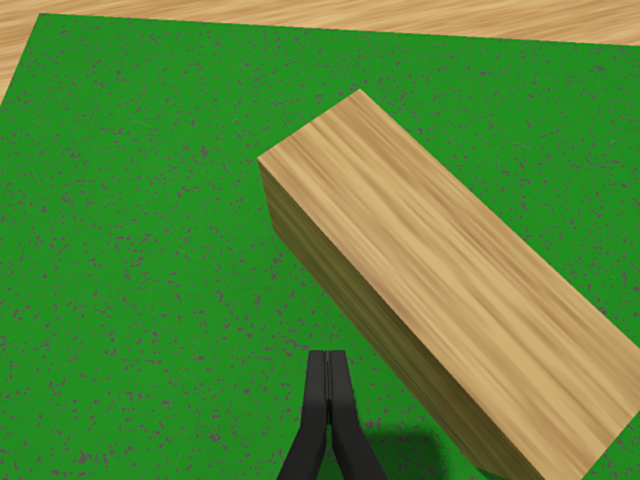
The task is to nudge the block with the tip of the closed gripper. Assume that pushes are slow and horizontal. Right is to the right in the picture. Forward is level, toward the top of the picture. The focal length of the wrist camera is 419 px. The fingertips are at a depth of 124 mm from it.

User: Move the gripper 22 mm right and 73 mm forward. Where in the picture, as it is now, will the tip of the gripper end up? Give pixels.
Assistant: (387, 153)

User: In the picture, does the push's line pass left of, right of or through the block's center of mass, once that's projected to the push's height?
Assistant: Left of it

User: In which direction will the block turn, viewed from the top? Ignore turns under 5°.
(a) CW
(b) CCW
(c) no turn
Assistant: a
